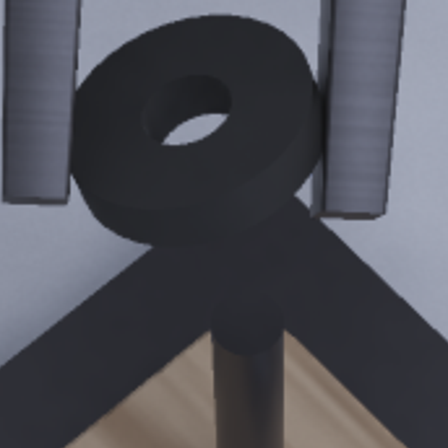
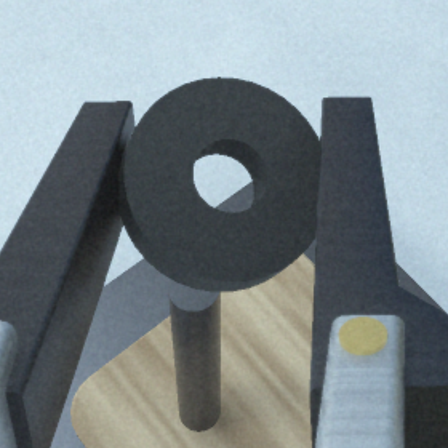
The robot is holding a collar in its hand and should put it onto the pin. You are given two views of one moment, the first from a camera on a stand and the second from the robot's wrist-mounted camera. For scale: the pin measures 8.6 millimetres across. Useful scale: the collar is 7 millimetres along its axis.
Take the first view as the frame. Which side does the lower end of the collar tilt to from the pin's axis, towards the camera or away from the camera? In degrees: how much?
14° towards

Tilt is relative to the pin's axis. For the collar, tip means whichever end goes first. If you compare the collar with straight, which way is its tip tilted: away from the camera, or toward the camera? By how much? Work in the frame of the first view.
Toward the camera, 14 degrees

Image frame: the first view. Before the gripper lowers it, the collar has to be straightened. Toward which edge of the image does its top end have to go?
Right

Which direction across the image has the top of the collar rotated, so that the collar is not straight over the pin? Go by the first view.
Left

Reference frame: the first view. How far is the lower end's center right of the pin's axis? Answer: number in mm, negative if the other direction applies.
-4.2

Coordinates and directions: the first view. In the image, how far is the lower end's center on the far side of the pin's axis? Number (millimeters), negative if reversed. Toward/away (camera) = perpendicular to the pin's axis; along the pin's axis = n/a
3.3

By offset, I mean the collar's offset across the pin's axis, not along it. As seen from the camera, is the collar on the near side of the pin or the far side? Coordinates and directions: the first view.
far
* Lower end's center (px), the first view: (203, 148)
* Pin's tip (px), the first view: (247, 322)
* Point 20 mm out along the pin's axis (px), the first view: (245, 243)
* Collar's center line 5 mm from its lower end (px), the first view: (190, 118)
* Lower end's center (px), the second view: (218, 189)
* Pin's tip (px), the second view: (194, 286)
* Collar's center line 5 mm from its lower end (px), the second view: (227, 178)
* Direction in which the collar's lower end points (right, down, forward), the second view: [-0.34, 0.44, 0.83]
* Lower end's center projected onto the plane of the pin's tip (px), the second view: (219, 305)
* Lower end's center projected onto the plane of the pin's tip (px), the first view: (210, 299)

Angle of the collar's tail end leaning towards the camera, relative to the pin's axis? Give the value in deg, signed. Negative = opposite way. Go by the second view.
14

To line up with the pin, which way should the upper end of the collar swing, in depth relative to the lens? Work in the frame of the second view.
Away from the lens
